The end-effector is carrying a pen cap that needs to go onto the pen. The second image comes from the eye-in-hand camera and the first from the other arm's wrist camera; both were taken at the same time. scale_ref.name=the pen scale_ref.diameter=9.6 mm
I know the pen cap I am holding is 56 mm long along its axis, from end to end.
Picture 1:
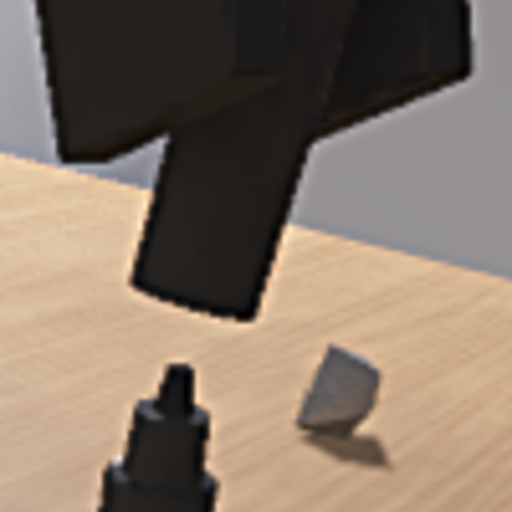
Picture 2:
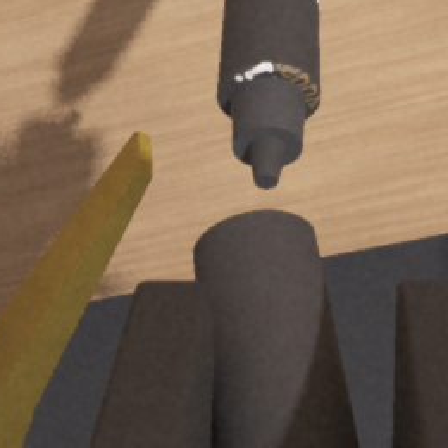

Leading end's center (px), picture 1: (191, 302)
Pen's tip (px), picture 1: (180, 366)
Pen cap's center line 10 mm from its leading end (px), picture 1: (221, 200)
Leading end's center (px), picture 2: (254, 243)
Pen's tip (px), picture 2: (266, 182)
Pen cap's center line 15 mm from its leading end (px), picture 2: (274, 374)
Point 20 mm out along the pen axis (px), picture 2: (261, 349)
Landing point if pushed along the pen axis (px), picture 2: (256, 189)
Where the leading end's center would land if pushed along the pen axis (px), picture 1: (180, 371)

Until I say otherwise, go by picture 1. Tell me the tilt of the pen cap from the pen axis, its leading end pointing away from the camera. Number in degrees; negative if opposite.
-7

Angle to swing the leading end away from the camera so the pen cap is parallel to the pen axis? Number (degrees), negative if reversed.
+7

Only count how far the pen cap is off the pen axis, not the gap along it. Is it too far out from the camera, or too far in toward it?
Too far in toward the camera, 1.8 mm.

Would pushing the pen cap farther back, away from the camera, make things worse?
No

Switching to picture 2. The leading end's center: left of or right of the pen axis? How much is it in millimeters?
1.1 mm left

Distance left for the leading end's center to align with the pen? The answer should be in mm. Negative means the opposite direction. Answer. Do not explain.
-1.1
